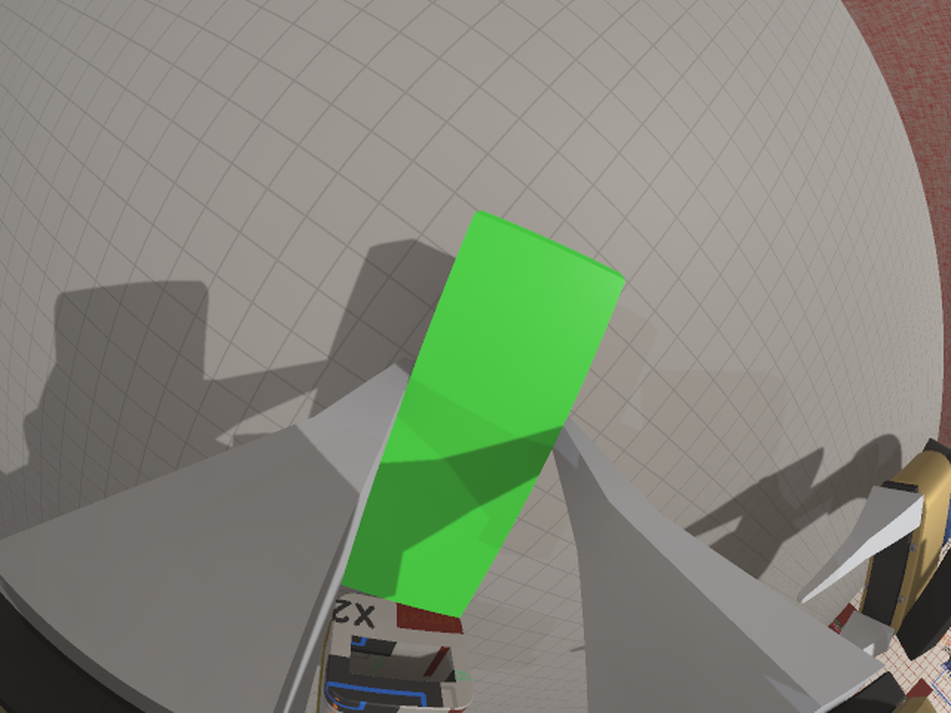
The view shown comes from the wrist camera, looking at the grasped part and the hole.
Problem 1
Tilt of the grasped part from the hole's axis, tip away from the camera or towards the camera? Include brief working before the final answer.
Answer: If it were straight, the grasped part would be seen about 41° from end-on
It's seen about 45° from end-on
Its tail end leans 45 - 41 = 4° away from the camera, so its tip points towards the camera
=> Towards
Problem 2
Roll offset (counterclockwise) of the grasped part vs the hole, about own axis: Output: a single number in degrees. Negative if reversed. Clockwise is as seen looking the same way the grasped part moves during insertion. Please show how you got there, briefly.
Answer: Across its tip, its midline runs from (348, 572) to (454, 603)
Matched to the hole, that would run from (347, 577) to (453, 598)
So it's rolled about 8° clockwise
=> -8
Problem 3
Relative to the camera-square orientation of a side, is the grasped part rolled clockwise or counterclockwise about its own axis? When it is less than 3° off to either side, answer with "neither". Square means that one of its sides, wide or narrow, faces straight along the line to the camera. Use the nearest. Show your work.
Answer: Across its tip, its midline runs from (348, 572) to (454, 603)
Square to the camera, that would run from (351, 566) to (453, 610)
So it's rolled about 11° counterclockwise
=> Counterclockwise
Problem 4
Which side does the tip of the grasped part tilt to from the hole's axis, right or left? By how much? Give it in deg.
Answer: 1° left
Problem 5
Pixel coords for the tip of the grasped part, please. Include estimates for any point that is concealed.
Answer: (401, 589)
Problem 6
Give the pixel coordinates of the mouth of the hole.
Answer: (403, 660)
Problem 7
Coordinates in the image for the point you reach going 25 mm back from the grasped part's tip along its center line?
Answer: (428, 530)
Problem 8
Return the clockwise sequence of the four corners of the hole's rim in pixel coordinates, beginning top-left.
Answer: (351, 634), (450, 646), (456, 682), (349, 672)
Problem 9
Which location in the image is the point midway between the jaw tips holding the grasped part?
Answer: (482, 389)
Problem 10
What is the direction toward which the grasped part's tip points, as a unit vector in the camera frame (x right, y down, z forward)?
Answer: [-0.37, 0.92, 0.15]
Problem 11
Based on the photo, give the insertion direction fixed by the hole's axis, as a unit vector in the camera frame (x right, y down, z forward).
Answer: [-0.33, 0.91, 0.23]
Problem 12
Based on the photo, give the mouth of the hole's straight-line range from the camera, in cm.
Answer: 15.7 cm
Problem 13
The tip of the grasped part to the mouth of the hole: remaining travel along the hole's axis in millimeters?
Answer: 40.4 mm
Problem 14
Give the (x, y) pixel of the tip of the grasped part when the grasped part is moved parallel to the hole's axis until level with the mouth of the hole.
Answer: (377, 651)
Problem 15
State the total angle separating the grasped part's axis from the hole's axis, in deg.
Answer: 5
